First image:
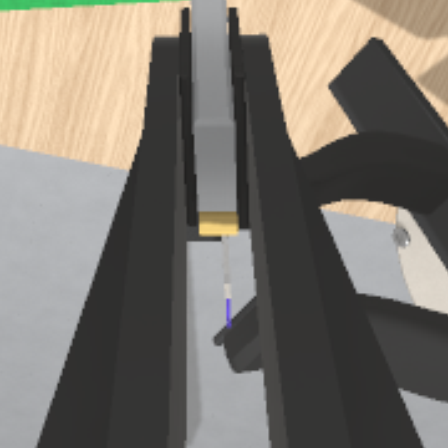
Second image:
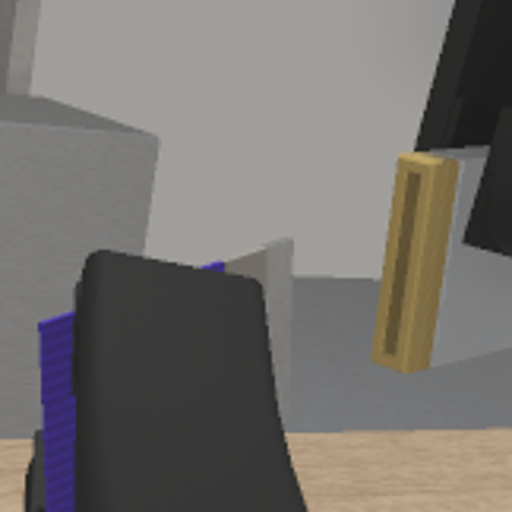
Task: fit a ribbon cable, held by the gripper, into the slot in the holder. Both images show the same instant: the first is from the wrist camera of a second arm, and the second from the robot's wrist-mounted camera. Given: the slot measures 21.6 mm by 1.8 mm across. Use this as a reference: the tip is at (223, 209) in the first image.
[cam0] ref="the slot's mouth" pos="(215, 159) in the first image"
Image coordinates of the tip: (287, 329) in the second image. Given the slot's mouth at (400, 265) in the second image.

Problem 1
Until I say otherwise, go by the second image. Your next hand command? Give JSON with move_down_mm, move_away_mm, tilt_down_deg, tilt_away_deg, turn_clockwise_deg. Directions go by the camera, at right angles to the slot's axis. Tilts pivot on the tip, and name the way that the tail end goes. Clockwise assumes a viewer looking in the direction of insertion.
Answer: {"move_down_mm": -4.7, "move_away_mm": -0.9, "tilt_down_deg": -8, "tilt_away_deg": -3, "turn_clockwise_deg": 0}

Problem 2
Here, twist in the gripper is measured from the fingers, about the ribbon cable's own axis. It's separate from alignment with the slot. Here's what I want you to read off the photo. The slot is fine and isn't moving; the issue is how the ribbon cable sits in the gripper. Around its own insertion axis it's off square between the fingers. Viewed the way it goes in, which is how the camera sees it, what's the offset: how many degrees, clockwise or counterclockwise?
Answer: 22.1 degrees counterclockwise
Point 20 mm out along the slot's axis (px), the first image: (218, 237)
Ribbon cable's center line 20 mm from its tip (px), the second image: (149, 385)
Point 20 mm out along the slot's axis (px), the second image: (283, 285)
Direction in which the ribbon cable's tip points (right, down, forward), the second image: [0.74, -0.25, 0.62]
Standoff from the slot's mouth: 19.6 mm
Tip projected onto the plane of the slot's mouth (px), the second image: (401, 306)
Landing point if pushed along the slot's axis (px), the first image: (220, 133)
